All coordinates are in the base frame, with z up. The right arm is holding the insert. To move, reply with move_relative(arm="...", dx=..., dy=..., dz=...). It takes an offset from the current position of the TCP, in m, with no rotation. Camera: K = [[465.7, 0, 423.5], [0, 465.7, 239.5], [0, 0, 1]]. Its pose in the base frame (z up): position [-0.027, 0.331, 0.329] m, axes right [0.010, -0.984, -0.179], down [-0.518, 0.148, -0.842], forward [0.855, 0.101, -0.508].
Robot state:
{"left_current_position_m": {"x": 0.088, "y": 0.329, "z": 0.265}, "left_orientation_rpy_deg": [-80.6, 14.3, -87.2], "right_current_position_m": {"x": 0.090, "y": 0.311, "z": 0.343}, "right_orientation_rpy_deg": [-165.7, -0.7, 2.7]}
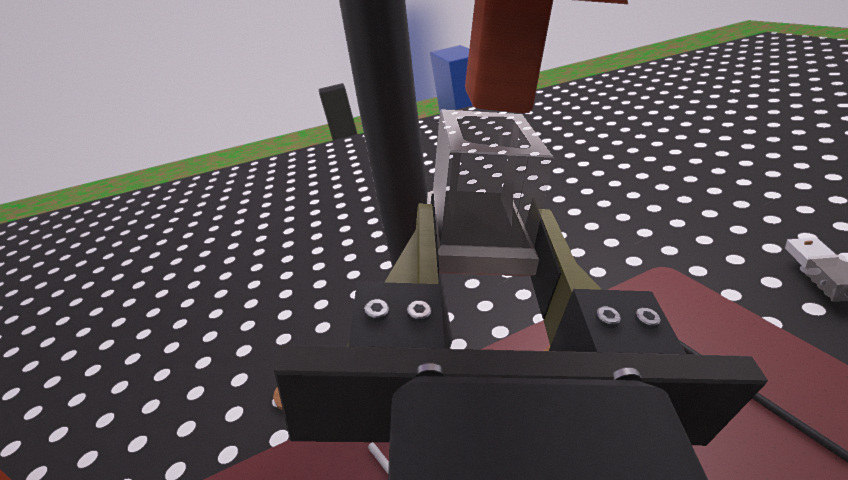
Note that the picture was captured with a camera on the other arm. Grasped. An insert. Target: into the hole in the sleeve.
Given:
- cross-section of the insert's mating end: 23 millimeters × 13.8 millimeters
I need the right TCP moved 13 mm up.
move_relative(arm="right", dx=0.000, dy=0.000, dz=0.013)

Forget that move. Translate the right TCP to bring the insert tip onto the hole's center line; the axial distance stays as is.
move_relative(arm="right", dx=0.000, dy=0.000, dz=0.000)
